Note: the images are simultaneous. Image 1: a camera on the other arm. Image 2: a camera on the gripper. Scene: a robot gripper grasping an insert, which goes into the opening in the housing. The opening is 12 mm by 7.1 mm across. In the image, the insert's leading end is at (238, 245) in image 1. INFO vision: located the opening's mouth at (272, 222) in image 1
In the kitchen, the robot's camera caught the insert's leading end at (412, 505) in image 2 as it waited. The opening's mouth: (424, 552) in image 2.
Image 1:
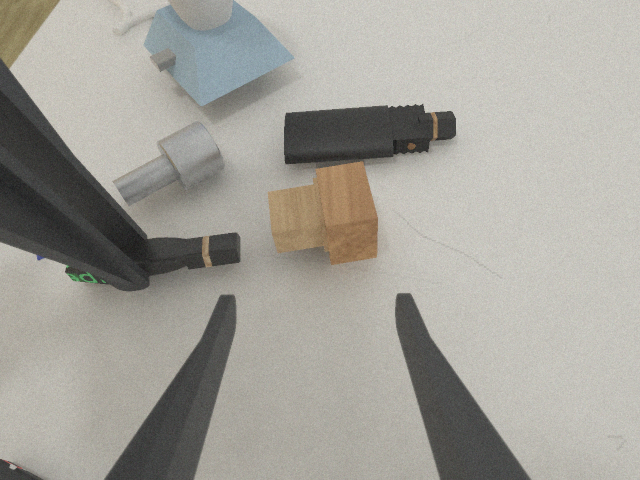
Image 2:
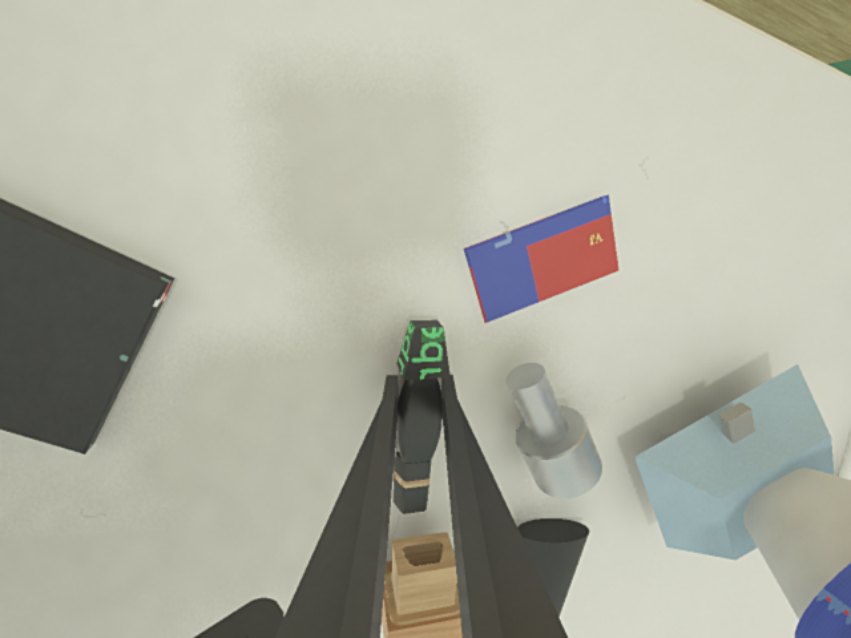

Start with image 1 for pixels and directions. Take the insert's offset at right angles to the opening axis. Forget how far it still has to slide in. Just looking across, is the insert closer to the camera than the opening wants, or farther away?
farther away
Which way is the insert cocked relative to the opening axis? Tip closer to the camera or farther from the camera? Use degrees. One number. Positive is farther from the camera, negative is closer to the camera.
-1
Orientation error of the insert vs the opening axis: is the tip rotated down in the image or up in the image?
down
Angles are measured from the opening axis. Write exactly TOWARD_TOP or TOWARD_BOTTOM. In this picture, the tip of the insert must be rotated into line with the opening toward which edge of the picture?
TOWARD_TOP
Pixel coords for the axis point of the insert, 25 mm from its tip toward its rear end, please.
(163, 255)
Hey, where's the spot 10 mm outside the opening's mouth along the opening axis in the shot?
(242, 227)
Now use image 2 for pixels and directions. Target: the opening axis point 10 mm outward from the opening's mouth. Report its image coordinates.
(425, 525)
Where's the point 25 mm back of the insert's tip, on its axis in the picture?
(418, 431)
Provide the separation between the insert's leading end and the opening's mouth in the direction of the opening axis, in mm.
12.5
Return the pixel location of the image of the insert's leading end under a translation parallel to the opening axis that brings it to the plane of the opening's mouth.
(411, 538)
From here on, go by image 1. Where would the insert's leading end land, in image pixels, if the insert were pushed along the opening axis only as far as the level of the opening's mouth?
(276, 239)
